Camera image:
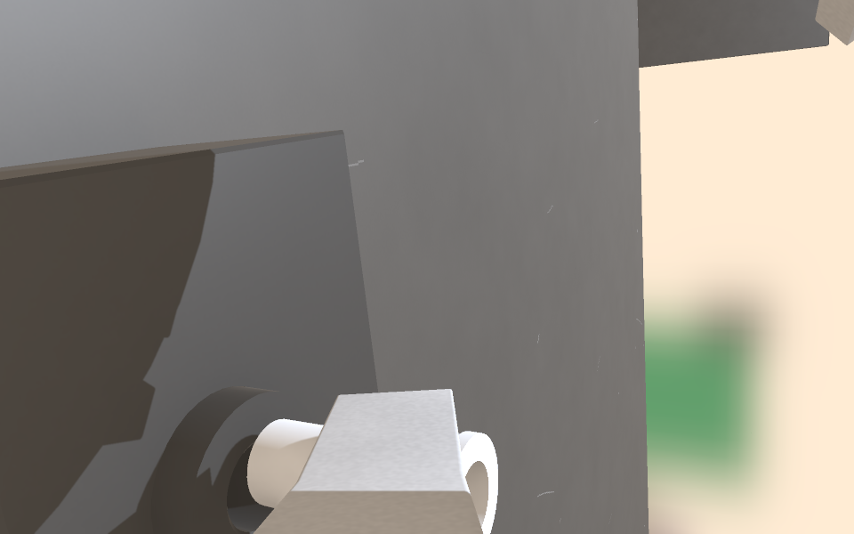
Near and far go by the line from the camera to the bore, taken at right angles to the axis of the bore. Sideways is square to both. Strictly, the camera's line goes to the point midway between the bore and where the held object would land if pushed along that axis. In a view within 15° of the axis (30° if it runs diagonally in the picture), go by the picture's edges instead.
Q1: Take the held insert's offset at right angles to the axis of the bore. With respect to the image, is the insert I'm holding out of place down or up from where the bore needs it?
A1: up
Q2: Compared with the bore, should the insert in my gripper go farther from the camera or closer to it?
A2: It should go farther from the camera.
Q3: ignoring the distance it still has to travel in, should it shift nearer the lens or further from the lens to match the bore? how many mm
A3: further from the lens, 3.4 mm
